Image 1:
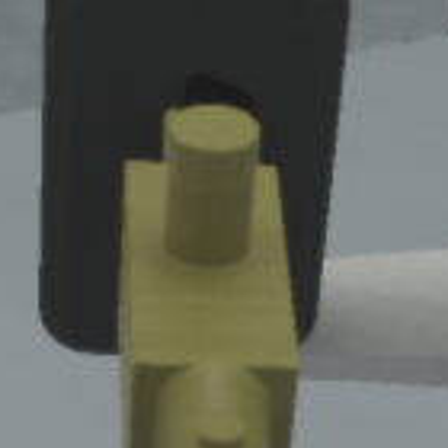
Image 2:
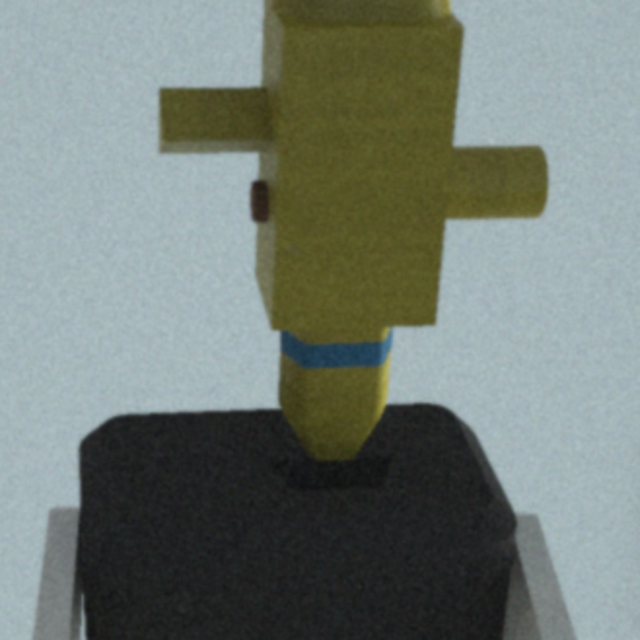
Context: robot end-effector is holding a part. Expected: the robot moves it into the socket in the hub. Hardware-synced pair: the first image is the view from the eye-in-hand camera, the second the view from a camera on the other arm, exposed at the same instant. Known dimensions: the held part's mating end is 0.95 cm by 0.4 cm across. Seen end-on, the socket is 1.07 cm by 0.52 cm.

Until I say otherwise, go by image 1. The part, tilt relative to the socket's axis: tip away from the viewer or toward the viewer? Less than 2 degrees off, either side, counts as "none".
none
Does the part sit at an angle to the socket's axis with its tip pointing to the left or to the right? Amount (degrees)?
left, 1 degree
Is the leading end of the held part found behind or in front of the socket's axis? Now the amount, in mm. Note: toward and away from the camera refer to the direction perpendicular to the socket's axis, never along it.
in front, 0.6 mm
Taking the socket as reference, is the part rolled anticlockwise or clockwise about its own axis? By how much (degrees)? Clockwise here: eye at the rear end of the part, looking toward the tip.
0 degrees
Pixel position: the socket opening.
[217, 140]
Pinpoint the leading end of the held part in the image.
[187, 137]
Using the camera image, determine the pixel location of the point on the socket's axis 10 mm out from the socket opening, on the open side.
[222, 212]
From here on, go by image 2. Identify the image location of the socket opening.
[334, 469]
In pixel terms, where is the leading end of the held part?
[333, 454]
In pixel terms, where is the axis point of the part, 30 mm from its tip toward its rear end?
[354, 119]
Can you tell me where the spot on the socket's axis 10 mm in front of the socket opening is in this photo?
[340, 365]
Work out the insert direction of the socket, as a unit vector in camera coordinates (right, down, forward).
[-0.03, 0.88, 0.48]
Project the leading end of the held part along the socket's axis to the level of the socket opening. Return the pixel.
[333, 455]
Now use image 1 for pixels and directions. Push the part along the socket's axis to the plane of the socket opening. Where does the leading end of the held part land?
[187, 136]
